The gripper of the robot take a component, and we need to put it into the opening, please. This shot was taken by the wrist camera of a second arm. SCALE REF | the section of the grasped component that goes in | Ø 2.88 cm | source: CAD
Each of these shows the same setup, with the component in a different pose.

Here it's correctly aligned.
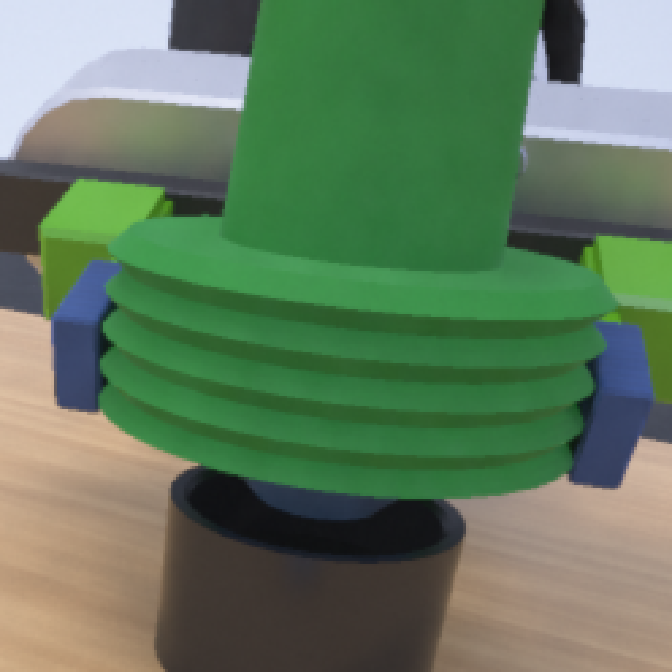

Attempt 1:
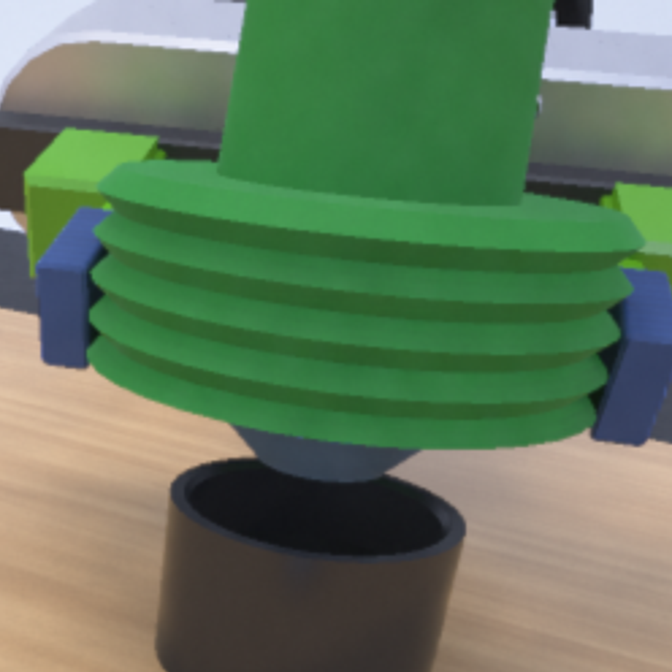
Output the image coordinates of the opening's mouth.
(316, 503)

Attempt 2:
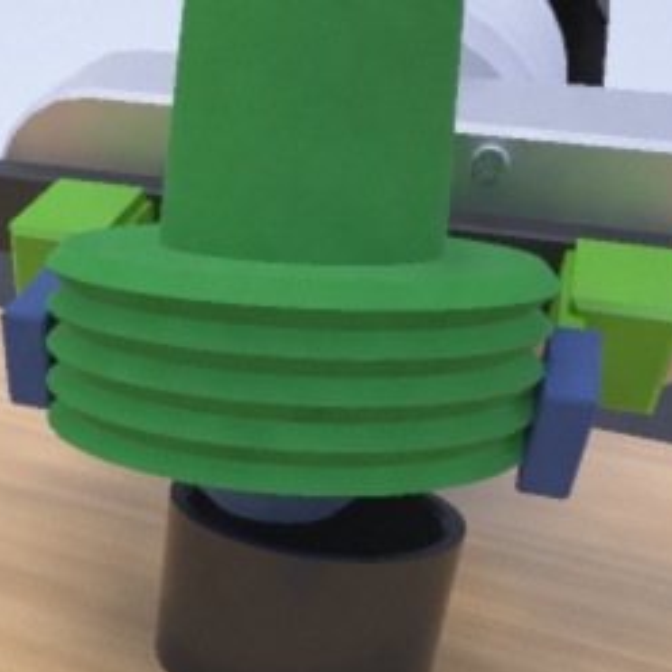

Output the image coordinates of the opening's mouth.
(316, 503)

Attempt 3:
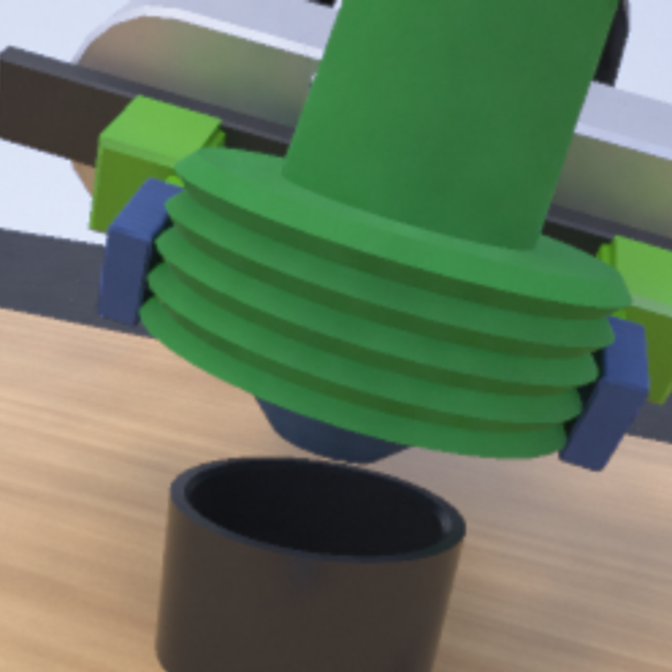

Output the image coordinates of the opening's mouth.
(316, 503)

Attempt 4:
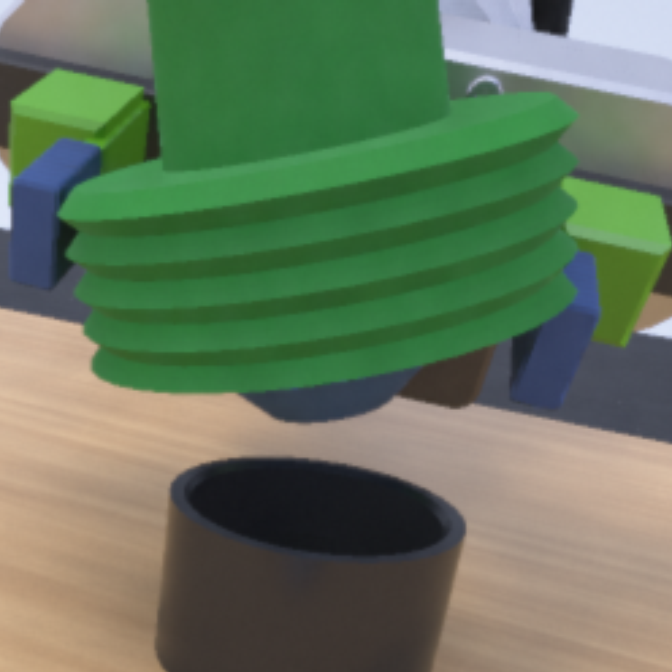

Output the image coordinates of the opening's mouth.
(316, 503)

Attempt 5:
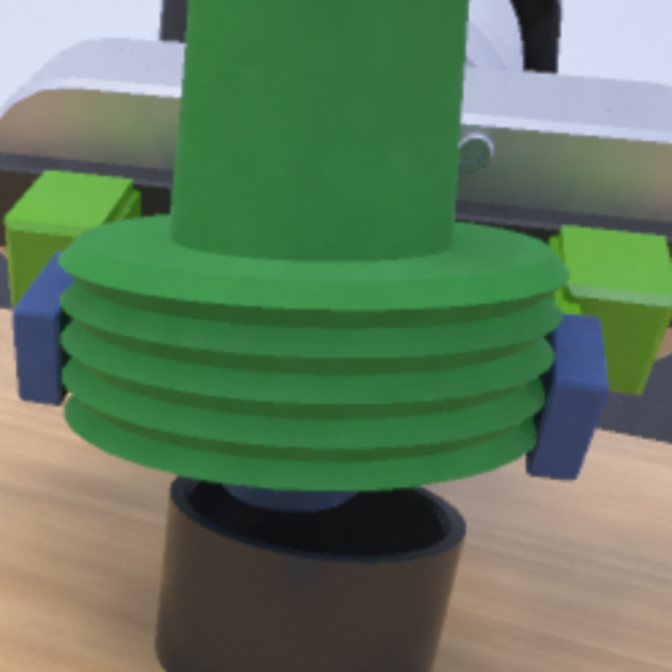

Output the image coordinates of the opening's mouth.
(316, 503)

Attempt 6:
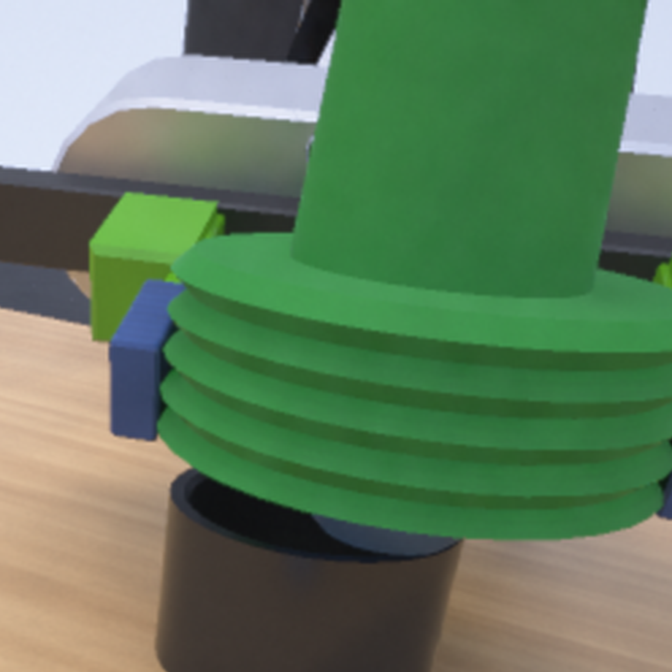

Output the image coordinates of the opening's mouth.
(316, 503)
